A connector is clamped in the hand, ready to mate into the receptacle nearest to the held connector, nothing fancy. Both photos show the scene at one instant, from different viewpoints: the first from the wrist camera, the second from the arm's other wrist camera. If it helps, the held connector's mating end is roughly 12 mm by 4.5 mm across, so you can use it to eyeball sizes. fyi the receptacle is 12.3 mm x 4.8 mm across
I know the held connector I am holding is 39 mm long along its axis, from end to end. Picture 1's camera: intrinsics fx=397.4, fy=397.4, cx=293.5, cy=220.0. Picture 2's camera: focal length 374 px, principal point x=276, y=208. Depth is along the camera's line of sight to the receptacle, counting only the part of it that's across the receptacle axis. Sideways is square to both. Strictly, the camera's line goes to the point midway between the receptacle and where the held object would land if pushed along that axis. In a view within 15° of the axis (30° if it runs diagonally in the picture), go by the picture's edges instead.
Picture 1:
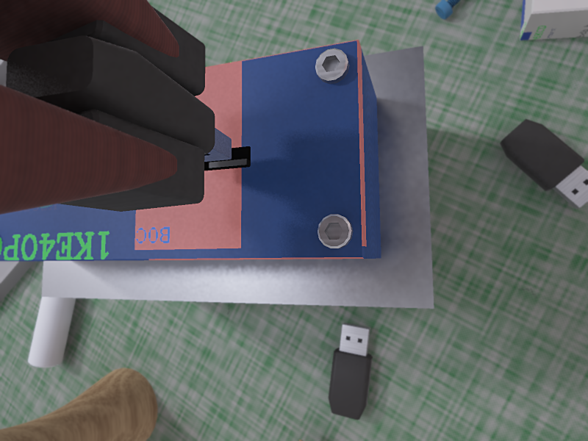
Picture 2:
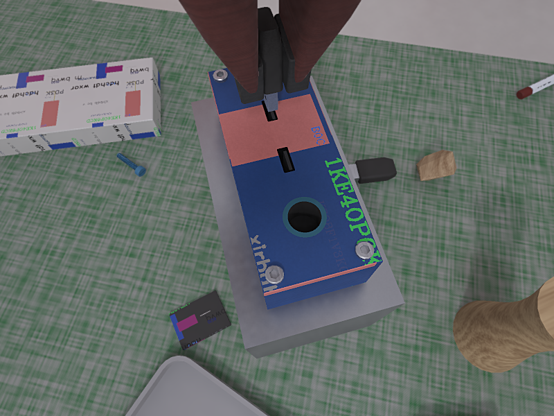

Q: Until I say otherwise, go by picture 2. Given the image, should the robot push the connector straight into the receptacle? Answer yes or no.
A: No. Tilt the connector's tail end 3° toward the camera, pivoting on its tip. Move the connector 1.0 mm away from the camera. Then slide it straight in.

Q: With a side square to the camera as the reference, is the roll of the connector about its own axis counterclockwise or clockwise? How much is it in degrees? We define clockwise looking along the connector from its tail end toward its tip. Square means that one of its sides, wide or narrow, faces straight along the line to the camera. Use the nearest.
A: Counterclockwise, 13°
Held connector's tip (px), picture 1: x=205, y=151
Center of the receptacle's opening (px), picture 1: x=225, y=158
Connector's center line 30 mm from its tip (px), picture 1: x=103, y=97
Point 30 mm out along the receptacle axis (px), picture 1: x=134, y=113
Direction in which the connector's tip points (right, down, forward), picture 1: [0.26, 0.08, 0.96]
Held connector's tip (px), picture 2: x=269, y=101
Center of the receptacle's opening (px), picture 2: x=269, y=110
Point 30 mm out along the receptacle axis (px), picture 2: x=266, y=58
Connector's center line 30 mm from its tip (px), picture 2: x=266, y=41
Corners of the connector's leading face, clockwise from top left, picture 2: x=261, y=92, x=271, y=90, x=278, y=110, x=268, y=112
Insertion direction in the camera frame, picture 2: [0.02, 0.42, 0.91]
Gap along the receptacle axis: 7.1 mm
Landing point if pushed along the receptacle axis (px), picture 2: x=270, y=111
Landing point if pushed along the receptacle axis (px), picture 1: x=221, y=159

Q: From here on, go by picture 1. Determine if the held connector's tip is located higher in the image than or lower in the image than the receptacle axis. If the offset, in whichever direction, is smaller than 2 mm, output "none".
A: none

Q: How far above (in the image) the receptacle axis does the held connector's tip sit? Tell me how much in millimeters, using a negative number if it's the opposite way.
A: -0.5
